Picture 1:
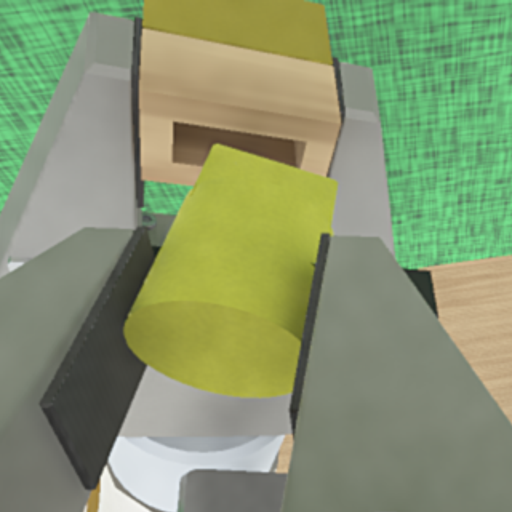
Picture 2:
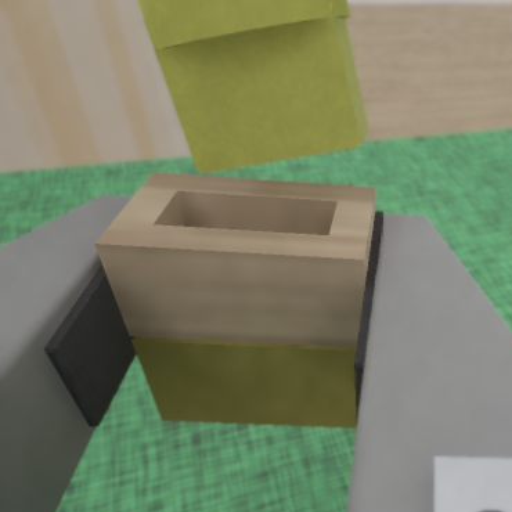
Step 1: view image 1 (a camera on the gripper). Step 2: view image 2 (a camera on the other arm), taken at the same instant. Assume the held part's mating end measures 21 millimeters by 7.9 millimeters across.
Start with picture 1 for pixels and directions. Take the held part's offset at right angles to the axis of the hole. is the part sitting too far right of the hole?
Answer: yes
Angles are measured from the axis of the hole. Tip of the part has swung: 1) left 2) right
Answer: 2
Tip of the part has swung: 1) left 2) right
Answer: 2
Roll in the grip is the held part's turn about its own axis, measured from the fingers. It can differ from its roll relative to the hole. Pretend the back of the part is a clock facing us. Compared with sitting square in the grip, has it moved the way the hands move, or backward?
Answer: It has moved the way the hands move, 16°.
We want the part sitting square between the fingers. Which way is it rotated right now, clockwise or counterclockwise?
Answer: Right now it's rotated clockwise, by 16°.
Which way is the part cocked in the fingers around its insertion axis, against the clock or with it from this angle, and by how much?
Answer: With the clock, 16°
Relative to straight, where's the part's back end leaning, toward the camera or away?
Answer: It's leaning toward the camera.
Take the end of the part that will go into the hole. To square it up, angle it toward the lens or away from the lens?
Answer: Toward the lens
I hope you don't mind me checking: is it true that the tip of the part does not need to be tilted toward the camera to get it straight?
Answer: No
